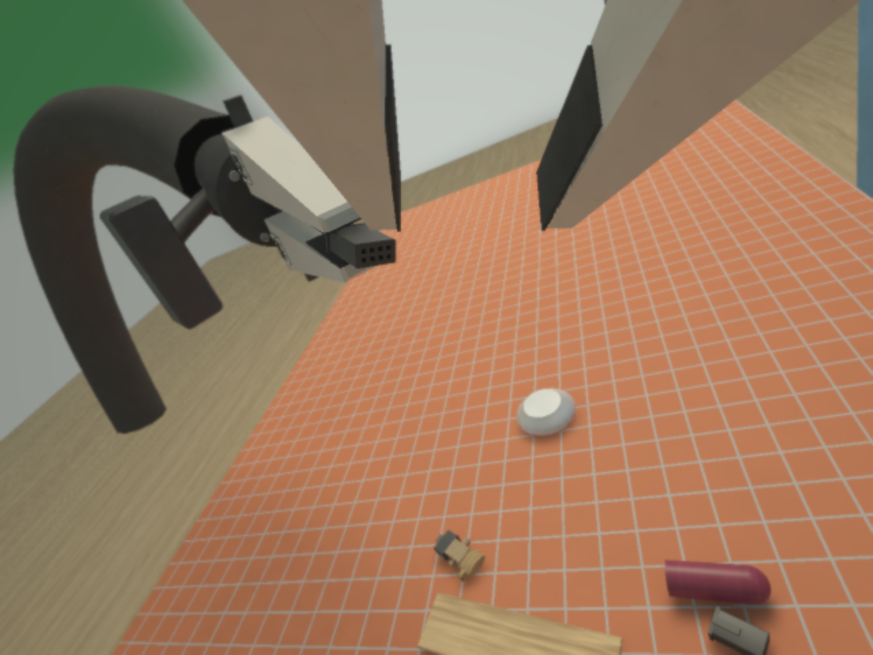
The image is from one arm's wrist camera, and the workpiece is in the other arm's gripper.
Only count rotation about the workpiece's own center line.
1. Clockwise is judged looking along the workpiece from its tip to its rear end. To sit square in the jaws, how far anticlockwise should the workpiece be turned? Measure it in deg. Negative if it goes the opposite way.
18.2
